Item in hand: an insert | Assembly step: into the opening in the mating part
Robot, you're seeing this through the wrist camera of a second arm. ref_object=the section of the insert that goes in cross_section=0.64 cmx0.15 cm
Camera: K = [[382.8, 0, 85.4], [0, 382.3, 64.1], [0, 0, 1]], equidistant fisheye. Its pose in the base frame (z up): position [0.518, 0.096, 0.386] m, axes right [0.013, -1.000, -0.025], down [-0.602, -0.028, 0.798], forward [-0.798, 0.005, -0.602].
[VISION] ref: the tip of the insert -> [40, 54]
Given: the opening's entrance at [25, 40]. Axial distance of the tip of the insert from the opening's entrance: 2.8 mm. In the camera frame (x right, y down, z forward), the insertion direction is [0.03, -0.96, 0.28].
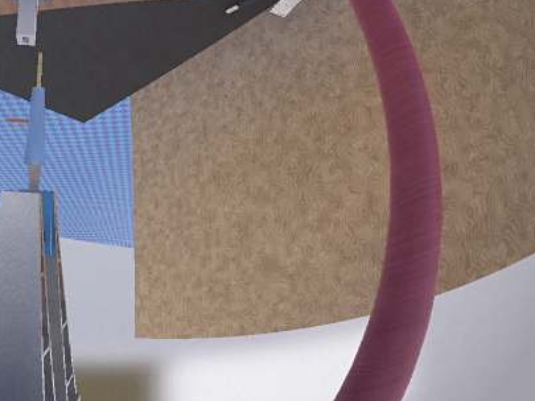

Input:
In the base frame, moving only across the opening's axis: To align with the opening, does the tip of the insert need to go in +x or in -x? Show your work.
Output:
Move right ≈ -6.2 mm, along [-0.14, -0.99, -0.05]
Move away from the camera ≈ -8.6 mm, along [-0.92, 0.15, -0.35]
x: -6.2 × -0.14 + -8.6 × -0.92 = 8.8 mm
Answer: +x

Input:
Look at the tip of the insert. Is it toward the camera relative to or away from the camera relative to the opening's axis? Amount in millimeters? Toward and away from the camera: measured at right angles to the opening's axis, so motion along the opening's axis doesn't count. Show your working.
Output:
Tip at [40, 54], opening at [25, 40]
Gap along the axis ≈ 2.8 mm
Pushed straight in, it lands at [41, 48]
Its miss has a component of 7.0 px away from the camera
Scale that way ≈ 0.82 px/mm
Offset = 7.0 / 0.82 = 8.5 mm
Answer: Away, 8.5 mm

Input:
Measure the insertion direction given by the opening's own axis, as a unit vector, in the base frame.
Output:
[0.36, 0.00, -0.93]

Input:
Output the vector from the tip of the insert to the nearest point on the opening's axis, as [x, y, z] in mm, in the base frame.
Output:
[8.8, 4.8, 3.4]

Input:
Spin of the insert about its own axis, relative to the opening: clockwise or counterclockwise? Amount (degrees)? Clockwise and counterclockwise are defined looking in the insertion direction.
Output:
Can't tell exactly from this view: probably between 8° clockwise and 30° counterclockwise. A closer look or another angle would help.

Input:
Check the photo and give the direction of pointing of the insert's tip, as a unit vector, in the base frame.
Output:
[0.36, 0.00, -0.93]

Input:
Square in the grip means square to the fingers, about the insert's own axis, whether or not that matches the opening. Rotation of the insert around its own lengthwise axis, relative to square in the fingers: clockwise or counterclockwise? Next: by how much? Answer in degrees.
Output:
Can't tell exactly from this view: somewhere between 34° clockwise and 5° counterclockwise. A closer look or another angle would help.

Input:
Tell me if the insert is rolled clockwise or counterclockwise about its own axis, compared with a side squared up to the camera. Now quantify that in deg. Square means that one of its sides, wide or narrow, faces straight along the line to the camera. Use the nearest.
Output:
Unclear from this view: somewhere between 10° clockwise and 29° counterclockwise. A closer look or another angle would help.

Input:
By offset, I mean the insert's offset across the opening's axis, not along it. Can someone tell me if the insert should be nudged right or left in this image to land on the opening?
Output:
It should be nudged left.

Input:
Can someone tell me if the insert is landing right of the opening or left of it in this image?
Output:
It's landing right of it.
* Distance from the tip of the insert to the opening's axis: 10.6 mm
